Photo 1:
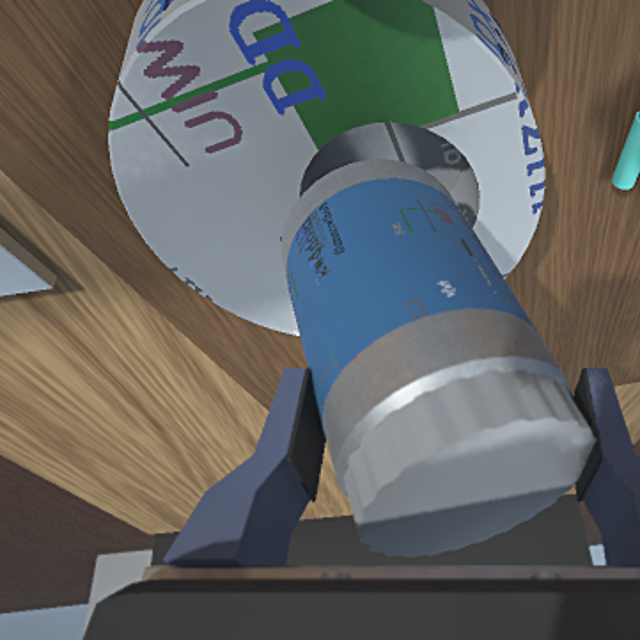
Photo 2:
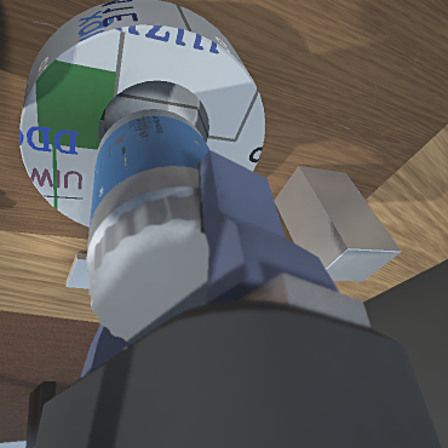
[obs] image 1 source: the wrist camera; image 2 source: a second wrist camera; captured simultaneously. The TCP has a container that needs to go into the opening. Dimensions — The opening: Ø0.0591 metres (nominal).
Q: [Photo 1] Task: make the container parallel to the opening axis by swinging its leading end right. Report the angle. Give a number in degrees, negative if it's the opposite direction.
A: 12

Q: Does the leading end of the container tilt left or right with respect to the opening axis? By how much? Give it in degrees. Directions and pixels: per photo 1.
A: 12° left

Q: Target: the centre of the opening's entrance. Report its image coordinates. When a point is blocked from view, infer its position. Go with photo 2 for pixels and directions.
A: (155, 136)

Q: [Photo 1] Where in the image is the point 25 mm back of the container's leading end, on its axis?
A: (397, 300)

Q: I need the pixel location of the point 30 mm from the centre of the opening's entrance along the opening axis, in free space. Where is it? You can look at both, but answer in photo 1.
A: (399, 279)

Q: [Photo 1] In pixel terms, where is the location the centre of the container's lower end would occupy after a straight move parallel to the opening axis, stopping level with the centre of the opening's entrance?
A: (372, 211)

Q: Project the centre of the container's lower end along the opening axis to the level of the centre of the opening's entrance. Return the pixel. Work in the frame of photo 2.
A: (149, 146)

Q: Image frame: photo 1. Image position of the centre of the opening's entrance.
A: (392, 210)

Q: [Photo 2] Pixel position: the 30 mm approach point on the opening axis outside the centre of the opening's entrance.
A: (163, 173)

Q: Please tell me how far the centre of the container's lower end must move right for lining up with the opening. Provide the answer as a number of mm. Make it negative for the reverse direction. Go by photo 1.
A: 7

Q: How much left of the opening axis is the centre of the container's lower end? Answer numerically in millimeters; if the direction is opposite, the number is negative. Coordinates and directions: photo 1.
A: 7

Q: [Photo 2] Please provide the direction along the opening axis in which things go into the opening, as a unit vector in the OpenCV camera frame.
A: [-0.18, -0.80, 0.57]

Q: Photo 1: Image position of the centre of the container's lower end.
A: (375, 249)

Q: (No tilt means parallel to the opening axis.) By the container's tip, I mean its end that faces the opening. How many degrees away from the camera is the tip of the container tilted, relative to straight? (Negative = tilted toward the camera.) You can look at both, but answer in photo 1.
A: 9°

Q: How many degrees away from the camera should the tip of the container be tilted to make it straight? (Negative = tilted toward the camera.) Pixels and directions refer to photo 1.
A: -9°

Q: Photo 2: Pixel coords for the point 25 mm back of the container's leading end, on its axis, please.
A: (158, 189)

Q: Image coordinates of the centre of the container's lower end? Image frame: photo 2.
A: (153, 166)

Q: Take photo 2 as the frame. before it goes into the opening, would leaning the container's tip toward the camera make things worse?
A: no

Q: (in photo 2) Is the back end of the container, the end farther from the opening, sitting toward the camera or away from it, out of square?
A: Toward the camera
